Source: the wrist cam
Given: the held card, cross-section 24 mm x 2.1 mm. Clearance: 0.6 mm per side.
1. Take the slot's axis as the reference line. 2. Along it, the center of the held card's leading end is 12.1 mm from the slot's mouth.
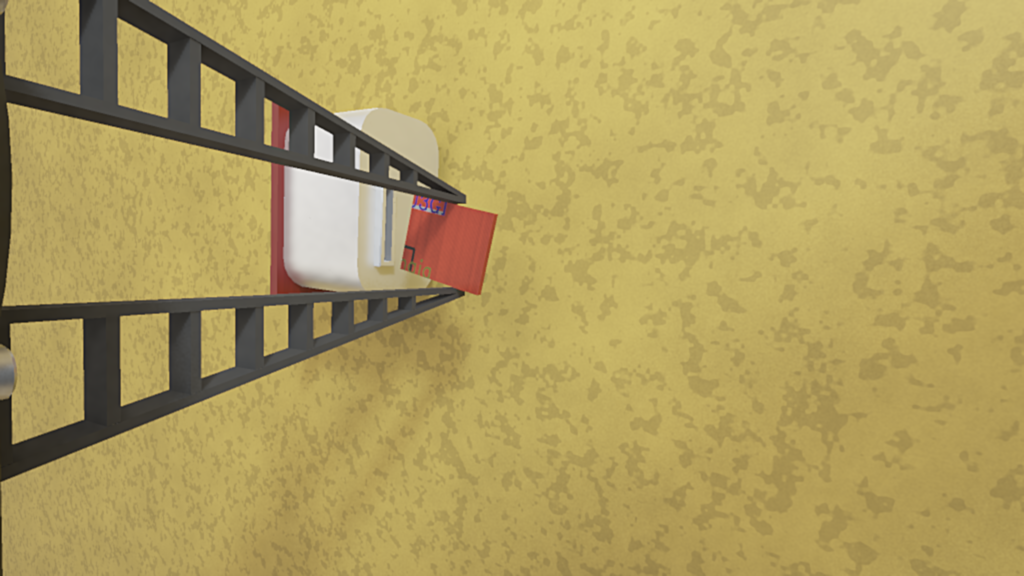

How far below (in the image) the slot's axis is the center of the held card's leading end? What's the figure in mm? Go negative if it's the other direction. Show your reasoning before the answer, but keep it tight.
Leading end at (408, 232), slot at (388, 223)
Gap along the axis ≈ 12.1 mm
Pushed straight in, it lands at (381, 231)
Its miss has a component of 7.5 px toward the bottom of the picture
Scale that way ≈ 3.0 px/mm
Offset = 7.5 / 3.0 = 2.5 mm
Final answer: +2.5
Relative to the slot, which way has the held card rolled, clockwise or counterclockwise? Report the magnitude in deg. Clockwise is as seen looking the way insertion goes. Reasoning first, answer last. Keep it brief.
Across its leading end, its midline runs from (401, 268) to (415, 195)
Matched to the slot, that would run from (403, 268) to (414, 195)
So it's rolled about 2° clockwise
Final answer: 2° clockwise
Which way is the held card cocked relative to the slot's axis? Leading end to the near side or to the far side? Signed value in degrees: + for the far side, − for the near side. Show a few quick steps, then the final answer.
Leading end at (408, 232)
30 mm back along its center line: (482, 253)
If it were straight, that would be at (486, 236)
The difference has a component of 2.6 px to the near side
At about 1.94 px/mm, that's 2.6 / 1.94 = 1.3 mm
Its tail end leans asin(1.3 / 30) = 2° that way, so its leading end points to the far side
Final answer: +2
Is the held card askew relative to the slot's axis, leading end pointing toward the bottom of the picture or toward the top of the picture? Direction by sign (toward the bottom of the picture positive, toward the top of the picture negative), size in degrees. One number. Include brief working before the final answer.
Leading end at (408, 232)
30 mm back along its center line: (482, 253)
If it were straight, that would be at (486, 236)
The difference has a component of 17.3 px toward the bottom of the picture
At about 3.47 px/mm, that's 17.3 / 3.47 = 5.0 mm
Its tail end leans asin(5.0 / 30) = 10° that way, so its leading end points toward the top of the picture
Final answer: -10
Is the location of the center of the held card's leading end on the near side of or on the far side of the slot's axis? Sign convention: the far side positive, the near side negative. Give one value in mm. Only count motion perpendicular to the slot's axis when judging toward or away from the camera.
-3.3
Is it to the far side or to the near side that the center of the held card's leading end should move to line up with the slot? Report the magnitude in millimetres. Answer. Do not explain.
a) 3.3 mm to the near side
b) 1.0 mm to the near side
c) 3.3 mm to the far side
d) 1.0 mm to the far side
c
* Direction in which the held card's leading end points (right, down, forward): [-0.81, -0.26, 0.52]
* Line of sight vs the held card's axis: 46°
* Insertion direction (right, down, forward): [-0.86, -0.10, 0.51]
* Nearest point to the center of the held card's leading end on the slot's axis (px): (416, 225)
